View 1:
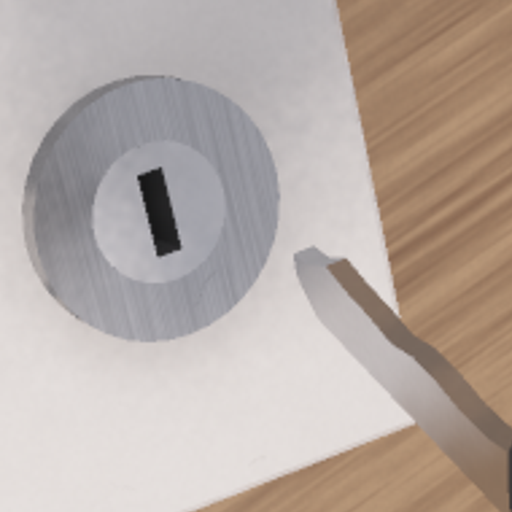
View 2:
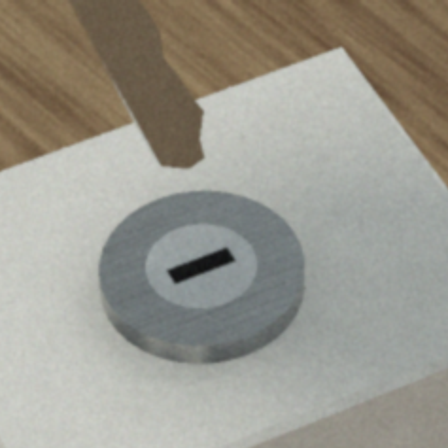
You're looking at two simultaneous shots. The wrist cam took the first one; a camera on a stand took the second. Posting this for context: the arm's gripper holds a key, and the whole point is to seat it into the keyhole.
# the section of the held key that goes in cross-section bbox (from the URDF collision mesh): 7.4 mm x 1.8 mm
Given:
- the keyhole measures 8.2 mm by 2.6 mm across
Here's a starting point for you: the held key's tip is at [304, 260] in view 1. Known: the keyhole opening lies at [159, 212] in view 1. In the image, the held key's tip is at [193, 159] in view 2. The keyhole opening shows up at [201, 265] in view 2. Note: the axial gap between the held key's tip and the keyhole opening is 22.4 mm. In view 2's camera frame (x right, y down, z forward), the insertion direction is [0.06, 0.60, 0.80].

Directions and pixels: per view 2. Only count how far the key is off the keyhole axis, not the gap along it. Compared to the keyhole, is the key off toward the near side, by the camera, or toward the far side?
Toward the near side, 4 mm.
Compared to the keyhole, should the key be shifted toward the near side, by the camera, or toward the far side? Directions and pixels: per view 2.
Toward the far side, 4 mm.
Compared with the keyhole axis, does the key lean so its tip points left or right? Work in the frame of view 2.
Right
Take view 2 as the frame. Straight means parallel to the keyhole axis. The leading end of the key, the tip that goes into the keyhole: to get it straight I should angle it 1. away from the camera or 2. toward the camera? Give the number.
2
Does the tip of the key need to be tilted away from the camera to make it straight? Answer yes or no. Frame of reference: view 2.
no
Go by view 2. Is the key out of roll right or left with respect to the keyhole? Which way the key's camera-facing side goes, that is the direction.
Right
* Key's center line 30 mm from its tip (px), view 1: [500, 458]
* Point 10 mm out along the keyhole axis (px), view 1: [202, 228]
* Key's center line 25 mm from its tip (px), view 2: [116, 13]
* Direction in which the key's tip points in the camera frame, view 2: [0.35, 0.50, 0.79]
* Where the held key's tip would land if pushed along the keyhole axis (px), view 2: [198, 290]
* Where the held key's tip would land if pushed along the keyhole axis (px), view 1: [196, 220]
